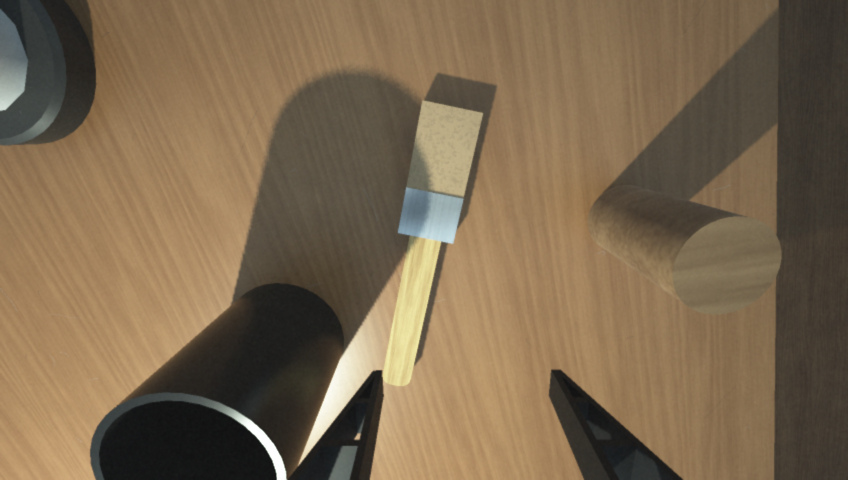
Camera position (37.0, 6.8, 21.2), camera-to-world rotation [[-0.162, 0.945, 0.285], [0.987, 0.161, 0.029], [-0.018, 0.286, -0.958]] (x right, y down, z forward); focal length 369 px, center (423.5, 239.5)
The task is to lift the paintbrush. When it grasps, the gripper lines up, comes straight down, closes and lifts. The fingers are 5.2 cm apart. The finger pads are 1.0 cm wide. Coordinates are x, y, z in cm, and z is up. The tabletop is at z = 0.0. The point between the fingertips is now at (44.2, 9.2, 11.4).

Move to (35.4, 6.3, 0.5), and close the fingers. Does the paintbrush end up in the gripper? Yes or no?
No

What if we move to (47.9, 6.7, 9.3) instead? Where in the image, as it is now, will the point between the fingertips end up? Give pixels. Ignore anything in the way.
(382, 416)

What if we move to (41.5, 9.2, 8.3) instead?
(473, 266)

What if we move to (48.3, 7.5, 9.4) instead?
(400, 429)

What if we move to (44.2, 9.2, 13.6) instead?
(473, 439)

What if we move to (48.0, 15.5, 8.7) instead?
(593, 440)

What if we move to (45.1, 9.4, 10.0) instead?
(463, 378)
